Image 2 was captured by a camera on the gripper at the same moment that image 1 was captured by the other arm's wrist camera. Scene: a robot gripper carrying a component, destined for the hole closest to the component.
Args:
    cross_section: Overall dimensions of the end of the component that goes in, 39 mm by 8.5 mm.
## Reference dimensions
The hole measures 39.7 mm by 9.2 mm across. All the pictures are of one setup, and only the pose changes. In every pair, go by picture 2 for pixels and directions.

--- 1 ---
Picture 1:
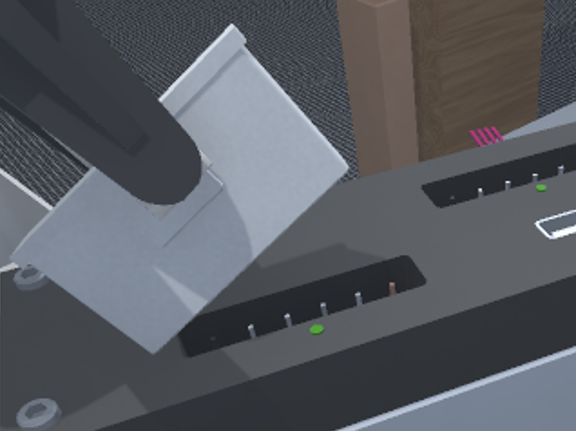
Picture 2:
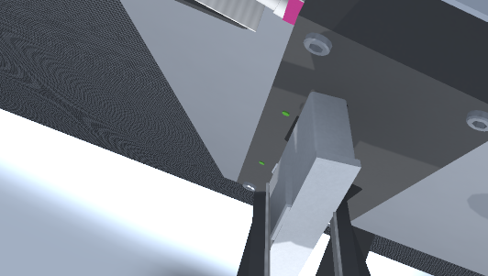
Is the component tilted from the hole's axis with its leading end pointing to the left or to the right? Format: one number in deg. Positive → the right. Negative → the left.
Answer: -18

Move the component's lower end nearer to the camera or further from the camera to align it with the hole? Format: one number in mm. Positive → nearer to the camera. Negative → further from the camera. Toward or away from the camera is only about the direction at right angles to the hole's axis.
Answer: -6.3

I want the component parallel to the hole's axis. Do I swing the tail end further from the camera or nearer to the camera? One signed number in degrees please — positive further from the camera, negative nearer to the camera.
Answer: 30

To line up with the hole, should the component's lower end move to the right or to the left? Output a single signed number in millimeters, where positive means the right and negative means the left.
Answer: -0.2

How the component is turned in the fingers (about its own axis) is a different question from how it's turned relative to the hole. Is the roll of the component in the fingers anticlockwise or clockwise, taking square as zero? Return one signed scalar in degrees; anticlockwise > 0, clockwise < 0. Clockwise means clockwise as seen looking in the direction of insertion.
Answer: -20
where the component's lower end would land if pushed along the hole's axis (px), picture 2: (317,116)

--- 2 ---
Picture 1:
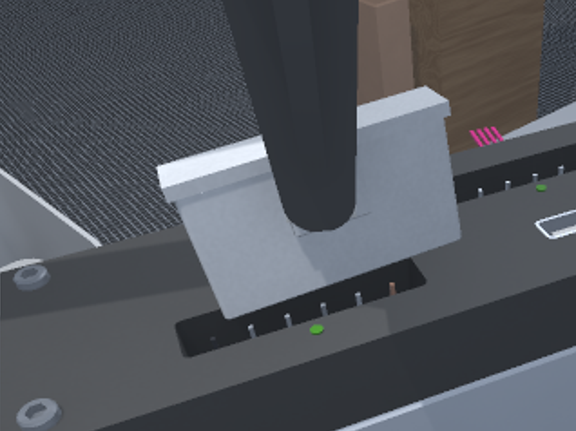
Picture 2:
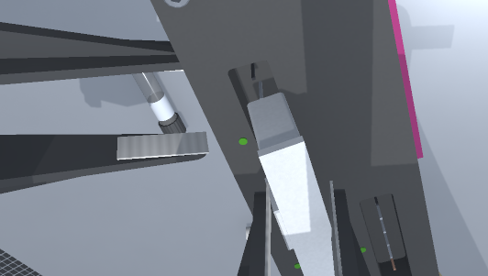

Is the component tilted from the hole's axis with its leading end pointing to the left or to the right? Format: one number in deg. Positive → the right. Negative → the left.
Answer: -7

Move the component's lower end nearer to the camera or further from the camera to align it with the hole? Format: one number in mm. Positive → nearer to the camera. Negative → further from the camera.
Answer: 6.9

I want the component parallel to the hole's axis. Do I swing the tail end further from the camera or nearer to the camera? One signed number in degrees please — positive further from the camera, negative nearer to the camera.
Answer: 5

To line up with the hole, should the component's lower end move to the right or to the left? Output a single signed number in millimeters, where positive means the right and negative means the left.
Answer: -2.7

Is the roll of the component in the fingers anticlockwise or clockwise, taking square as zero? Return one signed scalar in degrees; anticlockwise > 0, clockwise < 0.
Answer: 14
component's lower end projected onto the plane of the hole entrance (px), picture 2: (286,153)

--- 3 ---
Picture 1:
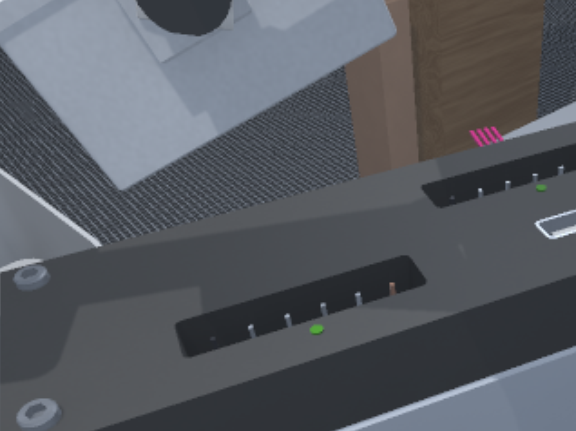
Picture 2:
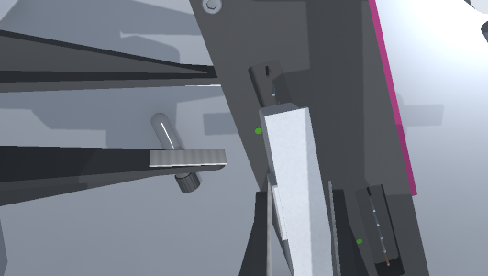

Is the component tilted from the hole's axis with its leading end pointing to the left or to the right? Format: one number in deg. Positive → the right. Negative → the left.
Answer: -6

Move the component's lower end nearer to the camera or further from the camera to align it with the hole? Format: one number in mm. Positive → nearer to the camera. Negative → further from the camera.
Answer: -0.2

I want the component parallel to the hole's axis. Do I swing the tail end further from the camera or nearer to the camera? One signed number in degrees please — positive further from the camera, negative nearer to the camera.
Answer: 20

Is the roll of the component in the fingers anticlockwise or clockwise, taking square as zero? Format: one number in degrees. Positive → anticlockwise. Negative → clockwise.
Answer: 9
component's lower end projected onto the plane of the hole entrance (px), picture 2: (282,122)

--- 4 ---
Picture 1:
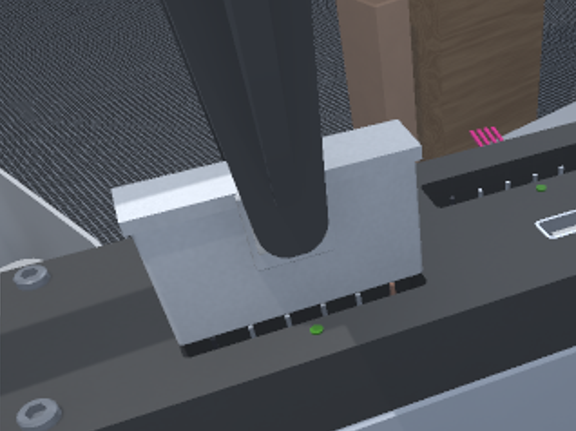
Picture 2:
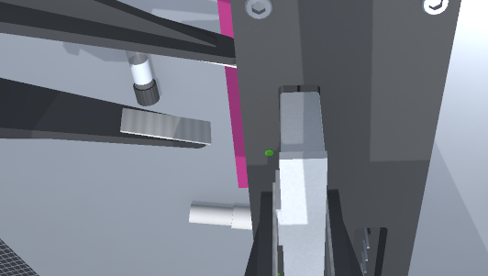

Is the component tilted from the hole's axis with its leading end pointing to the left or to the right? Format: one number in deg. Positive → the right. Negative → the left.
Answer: 0

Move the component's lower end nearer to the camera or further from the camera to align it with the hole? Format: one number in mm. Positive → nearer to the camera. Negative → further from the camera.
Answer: -0.2

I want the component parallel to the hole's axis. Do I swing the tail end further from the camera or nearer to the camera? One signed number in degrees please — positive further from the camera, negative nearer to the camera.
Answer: 0

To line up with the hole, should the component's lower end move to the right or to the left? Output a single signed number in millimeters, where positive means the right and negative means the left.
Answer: 0.0

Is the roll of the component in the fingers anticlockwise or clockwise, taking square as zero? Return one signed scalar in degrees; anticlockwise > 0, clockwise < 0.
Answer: 0
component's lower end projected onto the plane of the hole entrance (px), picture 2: (300,150)
